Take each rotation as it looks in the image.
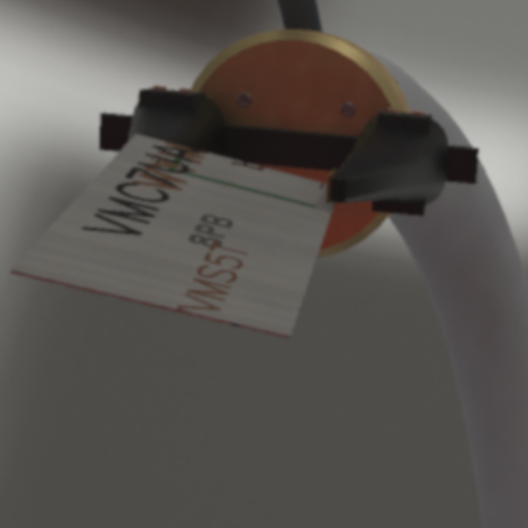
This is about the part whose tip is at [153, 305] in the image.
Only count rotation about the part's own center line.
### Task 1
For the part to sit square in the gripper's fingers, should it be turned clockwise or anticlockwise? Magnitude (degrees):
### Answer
anticlockwise, 10 degrees
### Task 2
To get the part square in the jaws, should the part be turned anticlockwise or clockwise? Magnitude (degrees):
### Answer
anticlockwise, 10 degrees
